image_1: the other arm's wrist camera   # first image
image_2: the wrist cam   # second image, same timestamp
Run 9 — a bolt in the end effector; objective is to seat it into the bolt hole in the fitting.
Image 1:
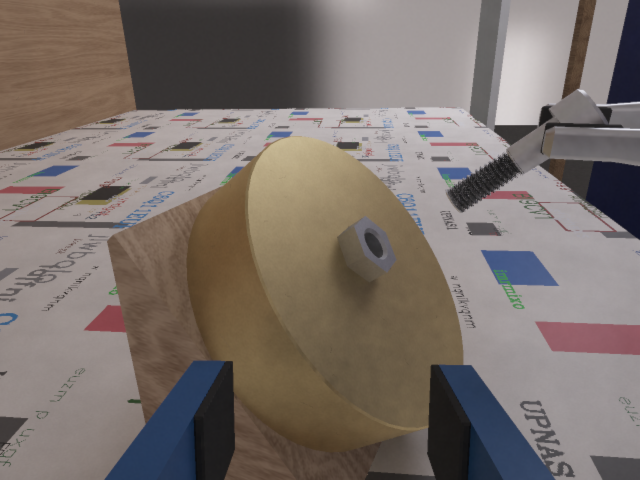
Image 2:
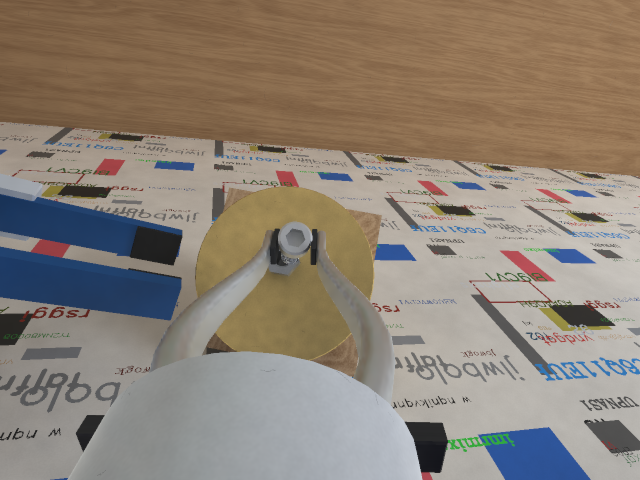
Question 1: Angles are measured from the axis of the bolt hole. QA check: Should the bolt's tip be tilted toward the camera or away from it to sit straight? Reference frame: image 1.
The tip should be tilted 7° away from the camera.
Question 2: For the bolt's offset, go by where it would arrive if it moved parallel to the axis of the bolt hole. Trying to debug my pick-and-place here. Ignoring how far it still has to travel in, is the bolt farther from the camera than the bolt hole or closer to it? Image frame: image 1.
Farther
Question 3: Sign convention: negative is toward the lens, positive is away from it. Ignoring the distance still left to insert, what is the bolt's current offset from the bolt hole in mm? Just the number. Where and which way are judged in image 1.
8.4
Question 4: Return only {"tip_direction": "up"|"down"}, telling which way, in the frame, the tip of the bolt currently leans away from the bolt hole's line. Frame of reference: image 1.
{"tip_direction": "down"}
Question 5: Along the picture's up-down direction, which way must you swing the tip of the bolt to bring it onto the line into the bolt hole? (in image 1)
Upward
